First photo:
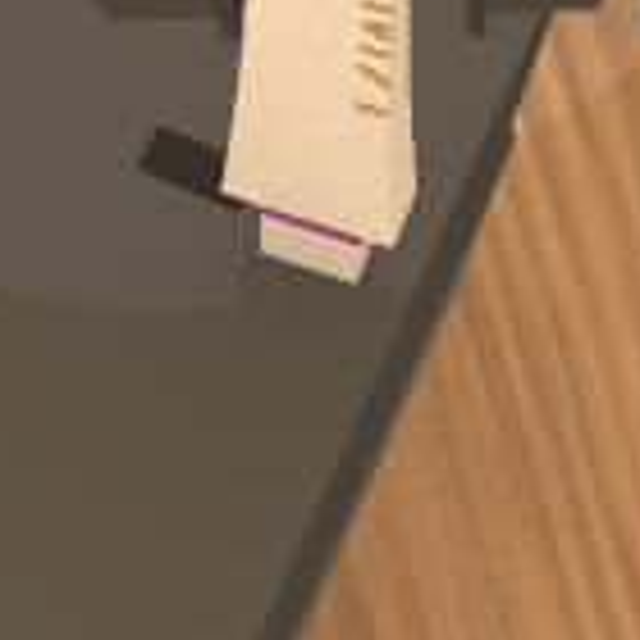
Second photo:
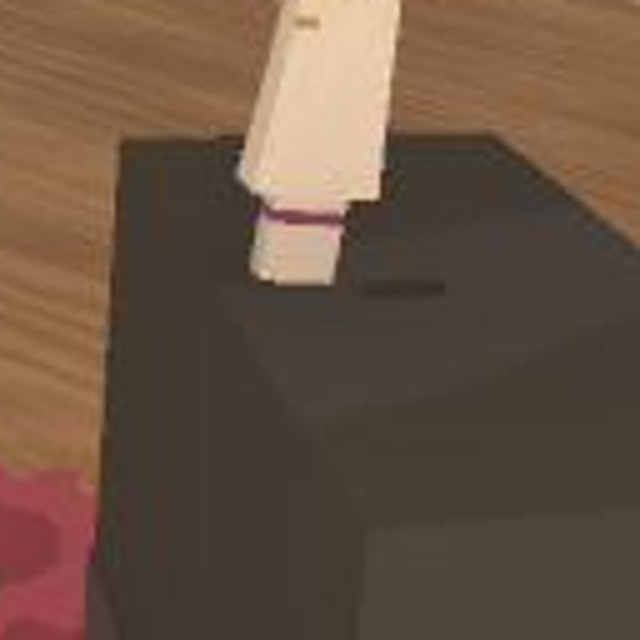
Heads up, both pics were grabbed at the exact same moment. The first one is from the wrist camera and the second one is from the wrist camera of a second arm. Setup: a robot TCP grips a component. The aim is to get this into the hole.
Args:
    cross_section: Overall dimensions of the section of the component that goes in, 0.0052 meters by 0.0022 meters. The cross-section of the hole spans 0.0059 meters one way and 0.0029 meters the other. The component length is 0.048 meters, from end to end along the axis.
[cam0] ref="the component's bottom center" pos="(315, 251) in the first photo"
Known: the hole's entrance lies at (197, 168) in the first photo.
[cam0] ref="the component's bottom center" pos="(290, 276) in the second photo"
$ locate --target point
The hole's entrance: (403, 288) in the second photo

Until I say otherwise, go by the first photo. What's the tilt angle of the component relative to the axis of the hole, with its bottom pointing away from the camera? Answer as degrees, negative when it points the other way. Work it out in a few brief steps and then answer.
If it were straight, the component would be seen about 27° from end-on
It's seen about 29° from end-on
Its tail end leans 29 - 27 = 2° further from the camera, so its bottom points nearer to the camera
So: -2
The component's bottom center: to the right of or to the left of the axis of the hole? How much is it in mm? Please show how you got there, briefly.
Bottom at (315, 251), hole at (197, 168)
Gap along the axis ≈ 0.4 mm
Pushed straight in, it lands at (314, 255)
Its miss has a component of 133.6 px to the right
Scale that way ≈ 19.55 px/mm
Offset = 133.6 / 19.55 = 6.8 mm
So: Right, 6.8 mm
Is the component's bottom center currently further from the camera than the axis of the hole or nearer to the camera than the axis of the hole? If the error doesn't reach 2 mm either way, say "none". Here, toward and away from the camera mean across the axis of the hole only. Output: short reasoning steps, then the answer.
The first photo: bottom at (315, 251), hole at (197, 168)
The second photo: bottom at (290, 276), hole at (403, 288)
Let g be the gap along the axis, d the offset away from the first photo's camera, and s the offset to the right in the first photo
s ≈ 6.8 mm
In the first photo it looks -3.1 mm out along the axis: 0.47 g + 0.88 d - 0.04 s = -3.1
In the second photo it looks 0.1 mm out along the axis: 0.93 g - 0.3 d - 0.2 s = 0.1
Solving: g = 0.5 mm, d = -3.5 mm
So: Nearer
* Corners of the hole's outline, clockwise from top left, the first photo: (157, 123), (261, 168), (239, 213), (134, 167)
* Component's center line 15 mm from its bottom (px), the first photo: (323, 97)
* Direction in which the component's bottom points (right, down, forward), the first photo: [-0.04, 0.55, 0.83]
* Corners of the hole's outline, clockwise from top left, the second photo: (355, 282), (436, 279), (451, 295), (368, 299)
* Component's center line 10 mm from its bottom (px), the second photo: (317, 134)
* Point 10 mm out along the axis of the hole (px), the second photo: (416, 146)
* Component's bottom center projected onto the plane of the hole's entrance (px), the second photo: (290, 282)
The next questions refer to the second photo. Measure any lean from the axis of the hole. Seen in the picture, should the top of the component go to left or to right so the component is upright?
left
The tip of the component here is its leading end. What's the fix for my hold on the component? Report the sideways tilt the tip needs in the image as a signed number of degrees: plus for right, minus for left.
6°
